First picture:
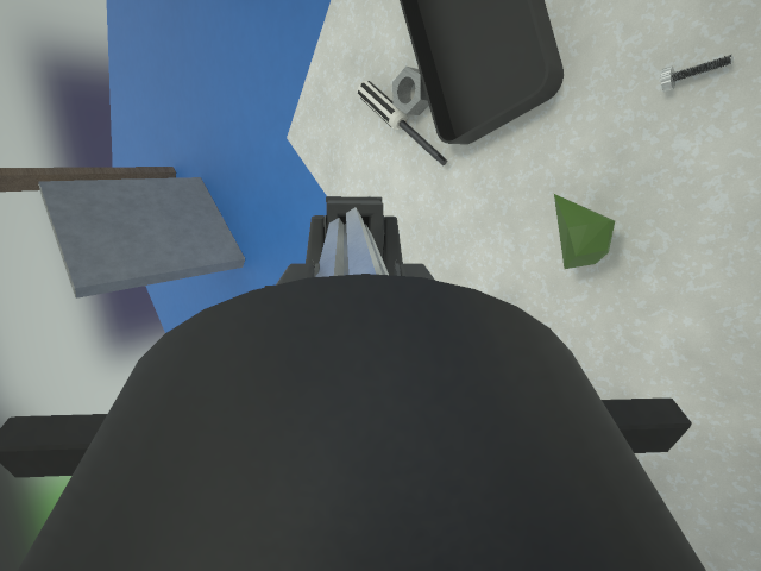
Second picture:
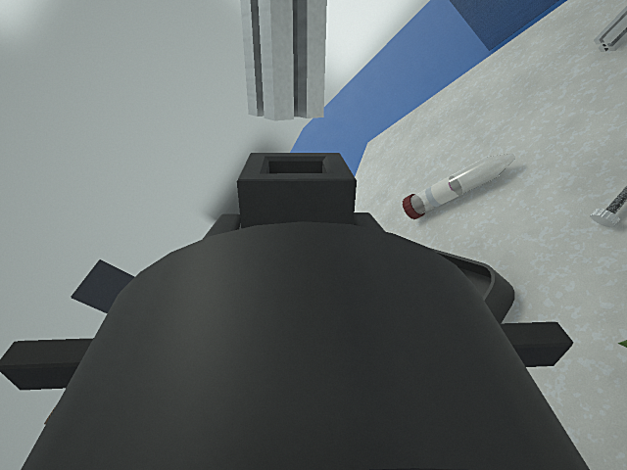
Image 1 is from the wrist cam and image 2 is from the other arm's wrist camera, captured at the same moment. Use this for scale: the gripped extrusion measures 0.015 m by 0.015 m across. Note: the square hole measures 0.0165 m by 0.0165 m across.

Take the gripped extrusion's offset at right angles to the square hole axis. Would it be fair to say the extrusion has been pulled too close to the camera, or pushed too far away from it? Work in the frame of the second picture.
pushed
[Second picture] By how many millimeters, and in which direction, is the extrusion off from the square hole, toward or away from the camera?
3.7 mm away from the camera
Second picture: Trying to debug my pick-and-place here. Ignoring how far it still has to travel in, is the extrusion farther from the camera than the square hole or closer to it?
Farther
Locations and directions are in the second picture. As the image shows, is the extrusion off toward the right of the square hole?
No
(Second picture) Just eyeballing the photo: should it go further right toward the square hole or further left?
It should go further right.
